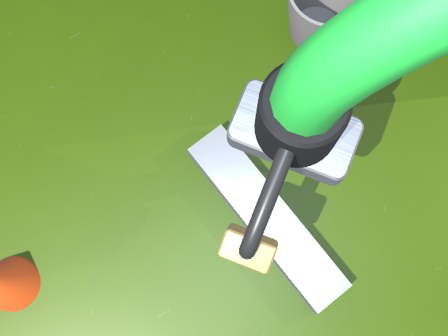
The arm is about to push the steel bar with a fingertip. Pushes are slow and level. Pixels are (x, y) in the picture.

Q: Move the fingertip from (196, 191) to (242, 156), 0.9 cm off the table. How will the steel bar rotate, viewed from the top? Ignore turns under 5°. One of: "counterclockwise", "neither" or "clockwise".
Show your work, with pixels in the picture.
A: In the picture, it goes mostly right.
The center of mass is at (267, 217).
The push's line passes above the center of mass.
Pushing right, above the center of mass, turns it clockwise.
Answer: clockwise
